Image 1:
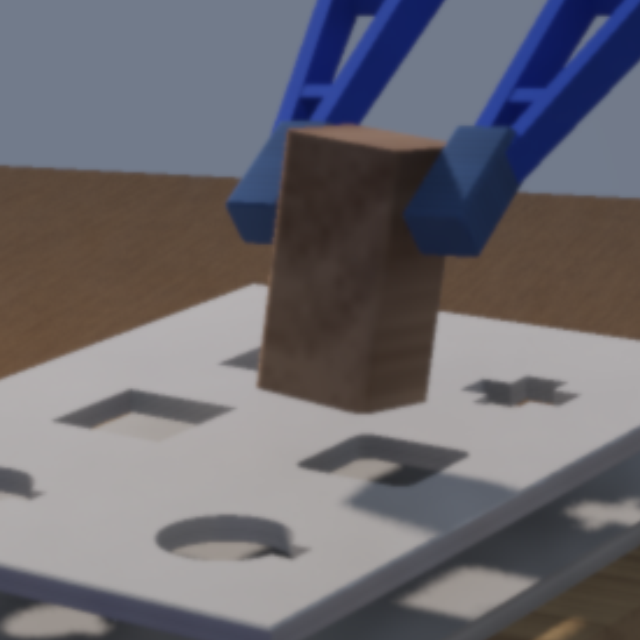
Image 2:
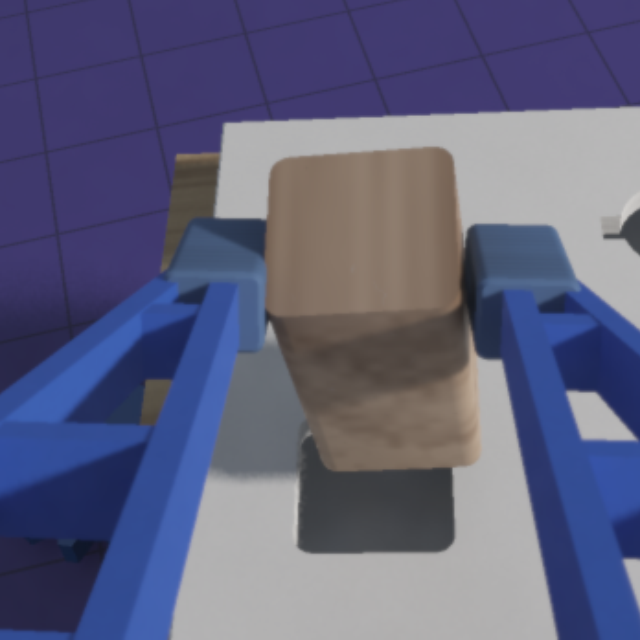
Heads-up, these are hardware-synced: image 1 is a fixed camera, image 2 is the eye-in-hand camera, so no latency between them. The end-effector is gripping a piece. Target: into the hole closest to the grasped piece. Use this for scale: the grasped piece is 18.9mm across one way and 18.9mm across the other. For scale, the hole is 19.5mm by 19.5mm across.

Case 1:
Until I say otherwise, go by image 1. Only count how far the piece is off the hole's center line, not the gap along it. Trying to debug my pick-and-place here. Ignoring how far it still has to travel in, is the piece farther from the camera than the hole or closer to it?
Closer
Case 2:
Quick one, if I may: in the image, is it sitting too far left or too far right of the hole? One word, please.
left
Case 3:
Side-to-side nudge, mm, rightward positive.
6.0 mm
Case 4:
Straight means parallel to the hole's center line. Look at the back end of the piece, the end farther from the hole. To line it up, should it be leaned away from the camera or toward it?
Toward it
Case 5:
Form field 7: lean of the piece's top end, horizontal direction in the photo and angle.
Right, 8°
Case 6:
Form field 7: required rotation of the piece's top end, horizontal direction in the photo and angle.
Left, 8°
